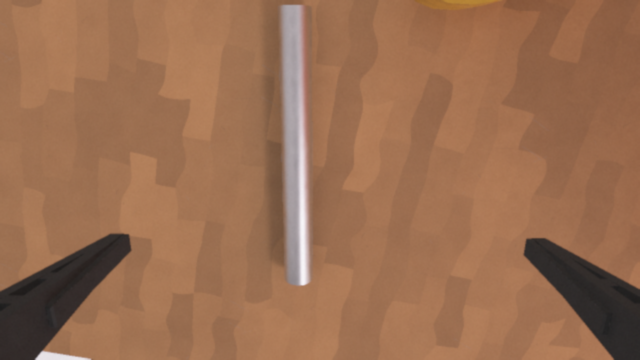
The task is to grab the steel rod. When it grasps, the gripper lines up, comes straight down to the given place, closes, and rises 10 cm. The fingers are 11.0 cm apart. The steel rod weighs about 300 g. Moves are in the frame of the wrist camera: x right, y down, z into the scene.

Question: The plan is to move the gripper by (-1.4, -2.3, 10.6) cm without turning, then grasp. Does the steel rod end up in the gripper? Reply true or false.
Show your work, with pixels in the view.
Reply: Open fingertips: (194, 169) and (400, 170)
Their height above the table: 2.6 cm
Way in: clear.
Between the pads: nothing. They close 0.9 cm short of it.
Answer: false

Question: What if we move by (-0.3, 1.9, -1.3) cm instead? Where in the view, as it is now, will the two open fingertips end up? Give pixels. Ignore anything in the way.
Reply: (94, 323) and (535, 330)

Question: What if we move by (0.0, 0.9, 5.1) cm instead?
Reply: (187, 245) and (461, 248)
